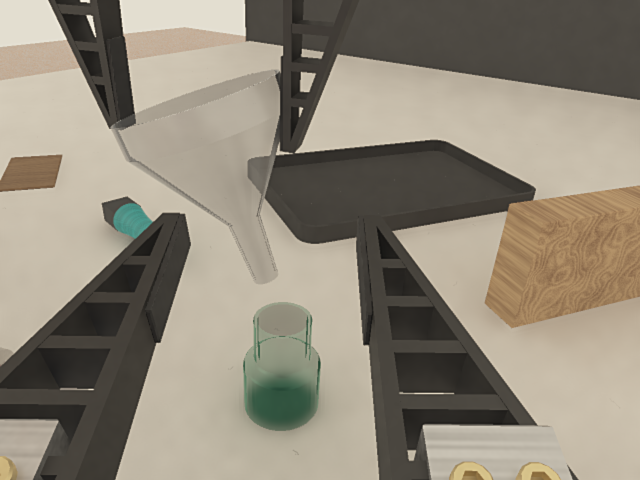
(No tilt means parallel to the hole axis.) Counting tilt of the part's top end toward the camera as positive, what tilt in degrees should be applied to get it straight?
6°

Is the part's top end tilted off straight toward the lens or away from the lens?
Away from the lens, 6 degrees.

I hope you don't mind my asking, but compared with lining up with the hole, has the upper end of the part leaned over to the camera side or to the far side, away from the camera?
Far side

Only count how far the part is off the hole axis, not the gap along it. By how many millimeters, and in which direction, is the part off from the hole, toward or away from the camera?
2.0 mm toward the camera

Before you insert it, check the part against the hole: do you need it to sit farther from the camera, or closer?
Farther

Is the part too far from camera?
No

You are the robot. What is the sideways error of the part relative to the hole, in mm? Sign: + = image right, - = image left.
-6.3 mm

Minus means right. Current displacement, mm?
6.3 mm

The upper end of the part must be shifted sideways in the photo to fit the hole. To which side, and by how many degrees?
Right, 19°

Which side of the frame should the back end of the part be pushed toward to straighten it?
Right

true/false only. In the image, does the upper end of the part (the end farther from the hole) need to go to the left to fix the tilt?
false
